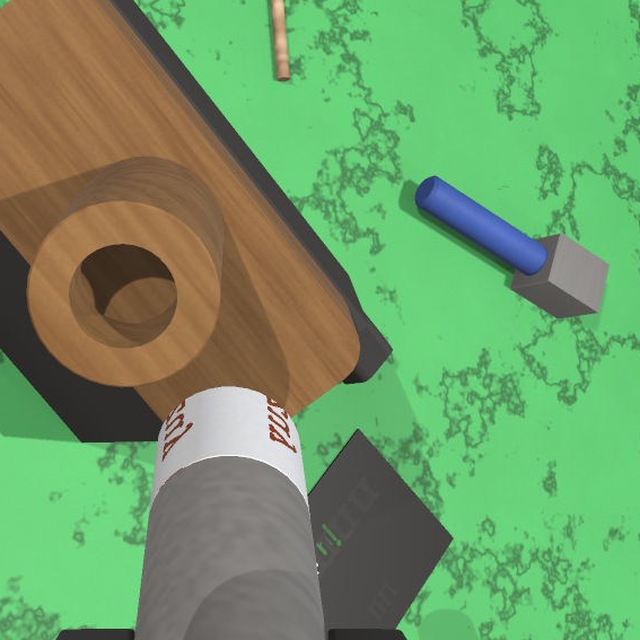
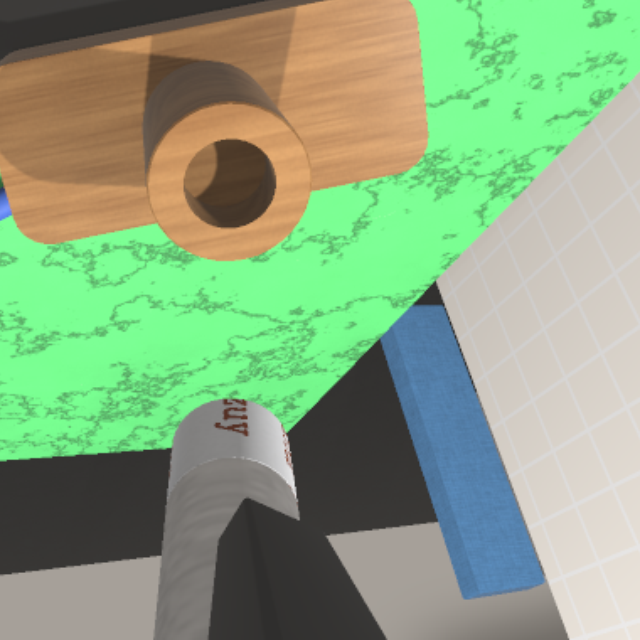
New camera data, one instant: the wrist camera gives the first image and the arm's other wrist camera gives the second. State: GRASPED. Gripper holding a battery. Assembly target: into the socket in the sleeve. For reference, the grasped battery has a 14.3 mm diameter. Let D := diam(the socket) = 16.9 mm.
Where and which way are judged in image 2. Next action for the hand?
Swing the battery's back end 5° to the right and 4° away from the viewer, pivoting on its tip. Shift the battery 10.0 mm to the right and 13.6 mm toward the viewer. Then guide it straight in.
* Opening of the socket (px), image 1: [123, 296]
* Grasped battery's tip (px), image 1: [228, 449]
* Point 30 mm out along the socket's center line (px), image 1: [97, 364]
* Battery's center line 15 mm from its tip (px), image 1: [229, 540]
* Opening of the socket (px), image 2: [230, 184]
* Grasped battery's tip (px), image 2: [230, 448]
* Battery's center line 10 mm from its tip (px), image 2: [231, 498]
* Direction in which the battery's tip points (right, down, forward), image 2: [0.00, -0.31, 0.95]
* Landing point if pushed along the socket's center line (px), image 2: [195, 265]
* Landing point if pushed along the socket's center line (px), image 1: [231, 287]

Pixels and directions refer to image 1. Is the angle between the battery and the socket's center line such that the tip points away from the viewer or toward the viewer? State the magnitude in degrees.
6° toward

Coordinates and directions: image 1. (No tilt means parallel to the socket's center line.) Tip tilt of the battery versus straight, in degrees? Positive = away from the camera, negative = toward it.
-6°
